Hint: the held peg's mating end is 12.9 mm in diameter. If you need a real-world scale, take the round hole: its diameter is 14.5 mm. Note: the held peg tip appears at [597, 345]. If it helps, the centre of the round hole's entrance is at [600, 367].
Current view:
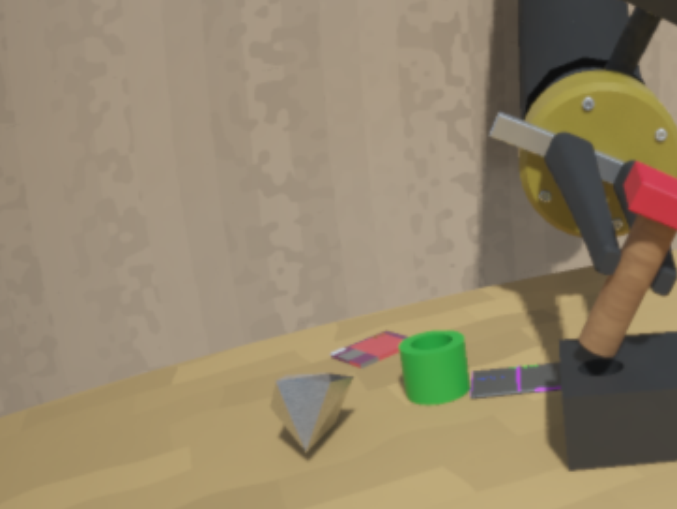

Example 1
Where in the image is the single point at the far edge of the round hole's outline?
[600, 358]
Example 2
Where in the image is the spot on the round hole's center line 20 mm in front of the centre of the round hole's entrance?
[597, 306]
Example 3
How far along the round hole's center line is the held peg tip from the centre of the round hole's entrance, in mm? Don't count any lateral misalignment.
6 mm
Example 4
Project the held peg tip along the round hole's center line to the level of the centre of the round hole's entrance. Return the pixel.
[598, 361]
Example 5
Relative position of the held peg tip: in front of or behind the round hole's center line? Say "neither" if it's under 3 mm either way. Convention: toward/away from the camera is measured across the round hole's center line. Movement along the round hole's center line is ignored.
Behind
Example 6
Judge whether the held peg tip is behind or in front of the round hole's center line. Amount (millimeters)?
Behind, 5 mm
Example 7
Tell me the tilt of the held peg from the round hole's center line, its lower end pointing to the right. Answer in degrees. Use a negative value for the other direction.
-26
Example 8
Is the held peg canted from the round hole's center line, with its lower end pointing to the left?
Yes
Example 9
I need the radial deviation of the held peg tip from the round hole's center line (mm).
5 mm
